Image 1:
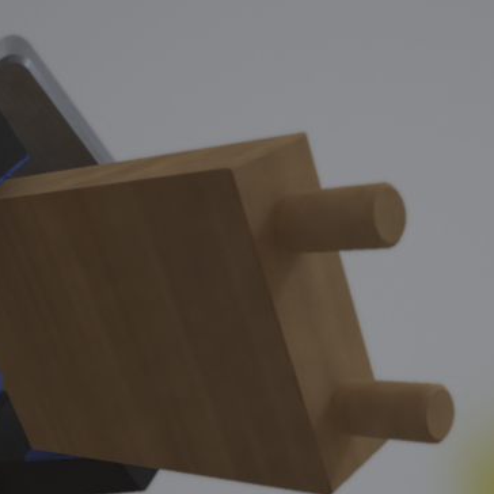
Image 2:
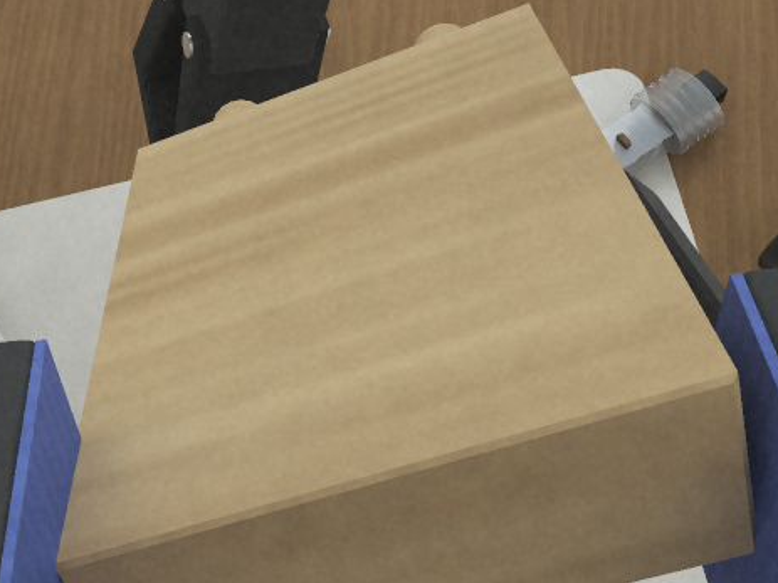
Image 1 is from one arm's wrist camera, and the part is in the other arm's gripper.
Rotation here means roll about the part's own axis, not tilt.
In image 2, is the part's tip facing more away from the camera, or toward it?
away

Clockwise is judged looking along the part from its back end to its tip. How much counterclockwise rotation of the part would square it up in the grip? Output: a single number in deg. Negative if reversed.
-14

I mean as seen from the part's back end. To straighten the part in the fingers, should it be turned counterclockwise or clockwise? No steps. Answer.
clockwise

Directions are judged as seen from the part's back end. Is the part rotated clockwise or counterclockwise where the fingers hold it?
counterclockwise
